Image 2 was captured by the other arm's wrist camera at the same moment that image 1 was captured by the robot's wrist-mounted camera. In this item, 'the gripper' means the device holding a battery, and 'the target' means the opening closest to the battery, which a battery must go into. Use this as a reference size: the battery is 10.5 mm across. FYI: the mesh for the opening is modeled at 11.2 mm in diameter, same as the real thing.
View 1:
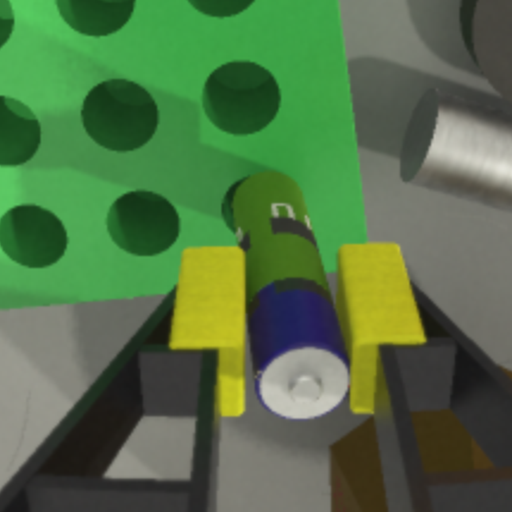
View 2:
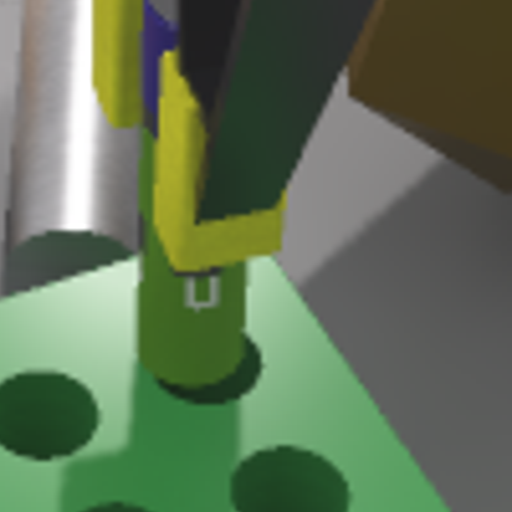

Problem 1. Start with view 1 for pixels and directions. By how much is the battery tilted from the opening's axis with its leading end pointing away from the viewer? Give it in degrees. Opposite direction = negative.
0
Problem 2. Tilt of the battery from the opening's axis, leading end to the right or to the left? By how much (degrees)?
4 degrees left
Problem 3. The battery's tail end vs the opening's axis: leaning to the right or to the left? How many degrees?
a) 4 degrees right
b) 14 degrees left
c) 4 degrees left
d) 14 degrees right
a
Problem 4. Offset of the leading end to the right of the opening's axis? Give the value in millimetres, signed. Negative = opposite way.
1
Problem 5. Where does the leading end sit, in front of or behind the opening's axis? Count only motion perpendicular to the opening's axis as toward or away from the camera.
in front
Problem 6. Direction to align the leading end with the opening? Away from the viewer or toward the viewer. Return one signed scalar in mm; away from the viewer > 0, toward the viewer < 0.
1
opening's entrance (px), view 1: (259, 208)
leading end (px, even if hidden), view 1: (268, 202)
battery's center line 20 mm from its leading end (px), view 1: (282, 271)
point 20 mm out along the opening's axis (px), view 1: (260, 279)
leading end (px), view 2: (189, 350)
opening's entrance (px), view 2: (205, 360)
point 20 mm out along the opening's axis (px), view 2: (218, 220)
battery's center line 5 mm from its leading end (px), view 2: (190, 314)
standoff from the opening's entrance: 1 mm
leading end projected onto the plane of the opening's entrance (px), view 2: (188, 353)
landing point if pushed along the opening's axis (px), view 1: (268, 201)
